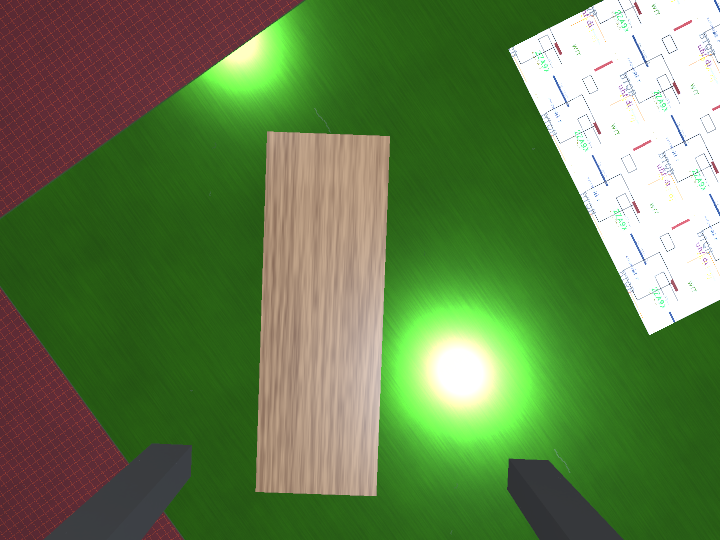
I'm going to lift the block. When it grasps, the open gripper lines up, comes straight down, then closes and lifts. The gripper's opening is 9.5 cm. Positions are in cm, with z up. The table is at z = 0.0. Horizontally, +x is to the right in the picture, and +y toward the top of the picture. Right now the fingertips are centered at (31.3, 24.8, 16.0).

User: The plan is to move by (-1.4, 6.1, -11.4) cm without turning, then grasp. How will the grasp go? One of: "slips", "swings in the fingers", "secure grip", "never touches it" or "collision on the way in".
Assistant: secure grip

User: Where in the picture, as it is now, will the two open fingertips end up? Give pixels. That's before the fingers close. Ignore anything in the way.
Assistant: (243, 257) and (413, 265)

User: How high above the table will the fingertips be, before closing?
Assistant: 4.6 cm

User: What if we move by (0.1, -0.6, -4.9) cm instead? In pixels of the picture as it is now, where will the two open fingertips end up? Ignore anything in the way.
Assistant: (239, 419) and (470, 429)

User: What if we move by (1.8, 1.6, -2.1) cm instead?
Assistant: (265, 386) and (538, 398)
